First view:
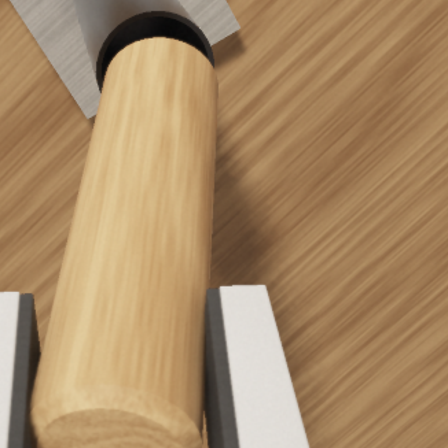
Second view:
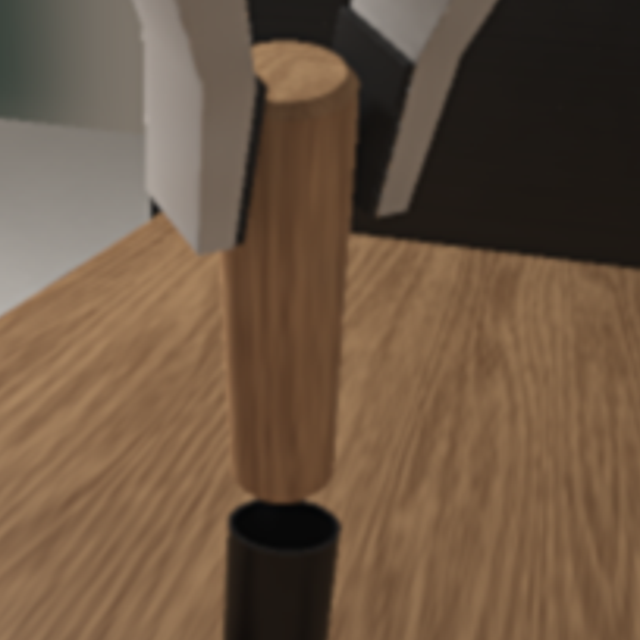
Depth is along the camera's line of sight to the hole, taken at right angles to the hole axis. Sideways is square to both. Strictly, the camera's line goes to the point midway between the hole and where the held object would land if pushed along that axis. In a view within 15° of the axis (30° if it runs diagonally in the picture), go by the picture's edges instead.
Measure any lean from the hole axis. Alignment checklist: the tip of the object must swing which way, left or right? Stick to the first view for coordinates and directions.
left
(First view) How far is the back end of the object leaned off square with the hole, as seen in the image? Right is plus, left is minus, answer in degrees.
-18°
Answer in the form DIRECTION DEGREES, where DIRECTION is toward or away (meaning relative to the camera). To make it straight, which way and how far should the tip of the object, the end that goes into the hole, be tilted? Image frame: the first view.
away 8
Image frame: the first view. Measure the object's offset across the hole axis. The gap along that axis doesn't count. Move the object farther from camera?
Yes
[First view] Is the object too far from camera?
No
